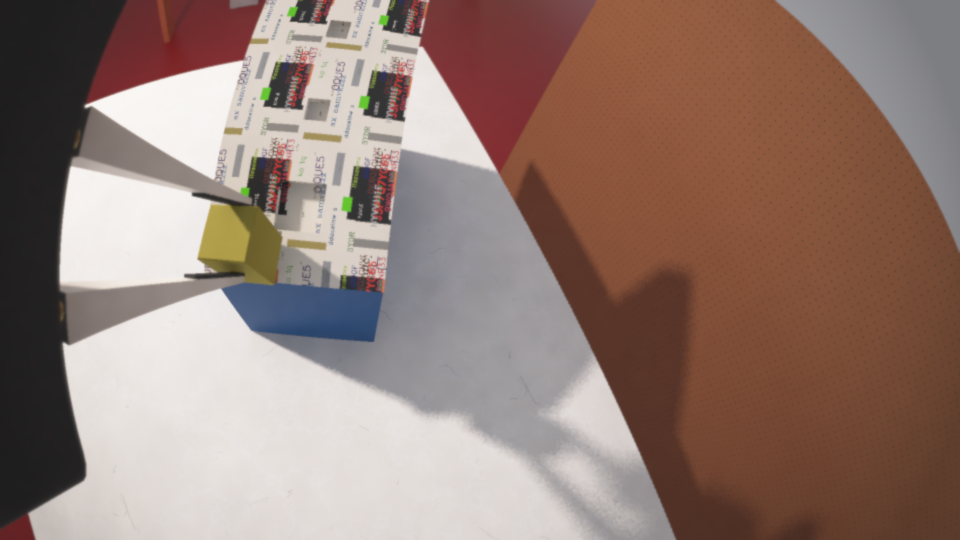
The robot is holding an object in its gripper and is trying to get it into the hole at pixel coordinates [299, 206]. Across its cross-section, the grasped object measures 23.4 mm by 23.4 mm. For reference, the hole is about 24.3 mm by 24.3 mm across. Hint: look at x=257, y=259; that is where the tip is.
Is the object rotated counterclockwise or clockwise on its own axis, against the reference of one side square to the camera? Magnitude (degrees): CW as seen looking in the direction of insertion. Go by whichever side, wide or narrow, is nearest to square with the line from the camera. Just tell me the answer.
31.0 deg counterclockwise
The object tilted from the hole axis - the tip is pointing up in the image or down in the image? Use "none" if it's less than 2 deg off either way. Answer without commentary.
Down
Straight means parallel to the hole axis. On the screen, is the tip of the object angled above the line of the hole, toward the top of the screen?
No
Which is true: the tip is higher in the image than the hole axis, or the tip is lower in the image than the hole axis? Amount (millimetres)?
25.1 mm lower
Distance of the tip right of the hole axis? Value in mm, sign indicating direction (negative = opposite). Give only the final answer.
-20.6
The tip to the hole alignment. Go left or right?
Right
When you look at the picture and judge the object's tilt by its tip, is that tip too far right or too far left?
The tip is too far right.
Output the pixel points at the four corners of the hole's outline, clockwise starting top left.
x=280, y=179, x=327, y=184, x=320, y=233, x=273, y=229
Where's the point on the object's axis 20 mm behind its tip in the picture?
x=241, y=245
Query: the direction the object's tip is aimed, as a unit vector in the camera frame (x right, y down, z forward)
[-0.21, 0.27, 0.94]
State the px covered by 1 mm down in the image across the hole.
2.1
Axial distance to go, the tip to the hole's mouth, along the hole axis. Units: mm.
Unclear from nearly end-on: about 0 to 7 mm. A look from the side would settle it.
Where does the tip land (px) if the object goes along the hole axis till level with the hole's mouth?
x=259, y=259
